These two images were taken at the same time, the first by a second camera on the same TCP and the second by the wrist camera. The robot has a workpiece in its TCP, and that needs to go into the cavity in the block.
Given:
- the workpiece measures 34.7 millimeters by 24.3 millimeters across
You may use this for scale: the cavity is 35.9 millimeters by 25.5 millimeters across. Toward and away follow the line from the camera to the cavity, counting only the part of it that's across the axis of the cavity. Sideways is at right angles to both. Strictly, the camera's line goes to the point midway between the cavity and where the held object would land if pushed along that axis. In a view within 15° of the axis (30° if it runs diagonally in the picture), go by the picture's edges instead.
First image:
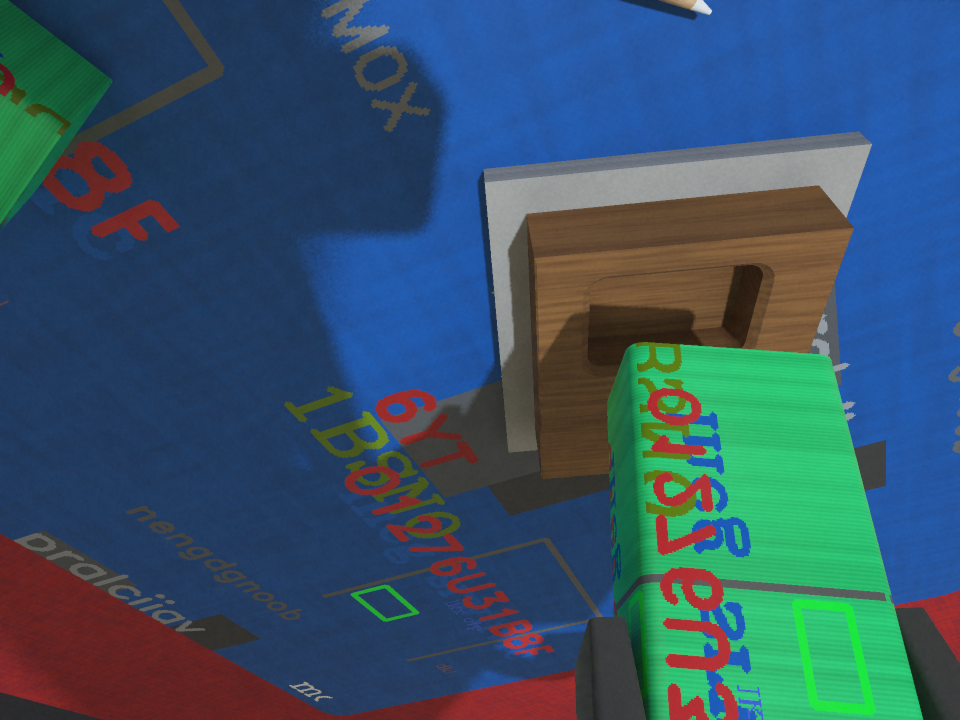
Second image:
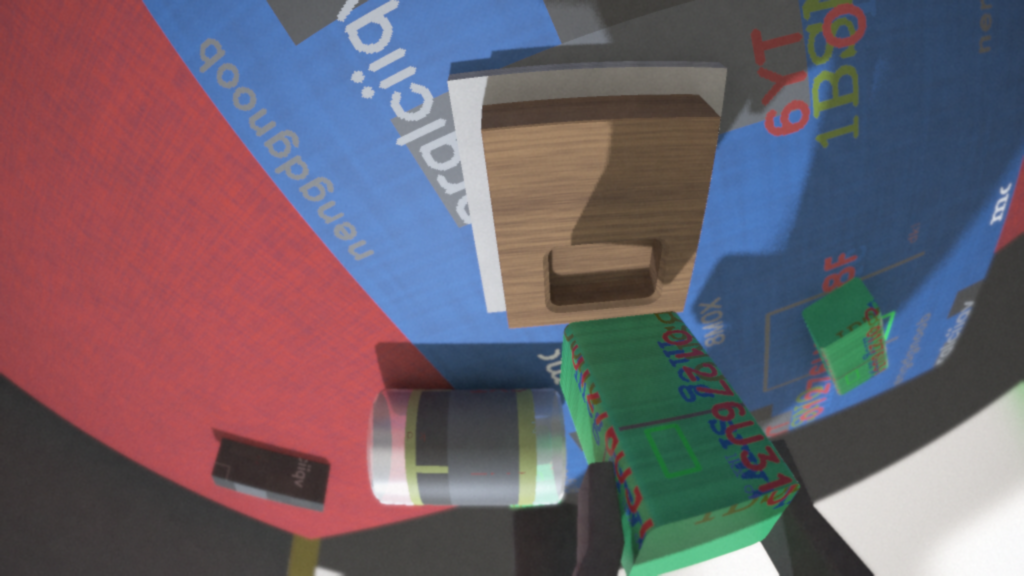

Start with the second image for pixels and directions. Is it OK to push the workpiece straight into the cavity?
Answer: Not yet. Swing the workpiece's rear end 10° left and 11° away from the camera, pivoting on its tip. Turn it 6° counterclockwise, as seen from its rear end. Move the workpiece 1 mm right and 6 mm toward the camera. Then guide it straight in.
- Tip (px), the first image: (710, 385)
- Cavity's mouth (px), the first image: (672, 323)
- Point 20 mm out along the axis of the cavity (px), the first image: (698, 390)
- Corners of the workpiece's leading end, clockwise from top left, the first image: (629, 340), (837, 355), (780, 422), (604, 409)
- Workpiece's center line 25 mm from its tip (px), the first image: (728, 516)
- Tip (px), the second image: (619, 351)
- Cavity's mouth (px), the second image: (606, 277)
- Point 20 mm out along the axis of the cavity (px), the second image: (618, 325)
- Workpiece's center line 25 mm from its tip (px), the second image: (651, 411)
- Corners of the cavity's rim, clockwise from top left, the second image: (548, 251), (665, 241), (655, 300), (550, 310)
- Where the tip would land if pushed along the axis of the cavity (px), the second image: (605, 291)
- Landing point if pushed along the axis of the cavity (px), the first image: (676, 301)
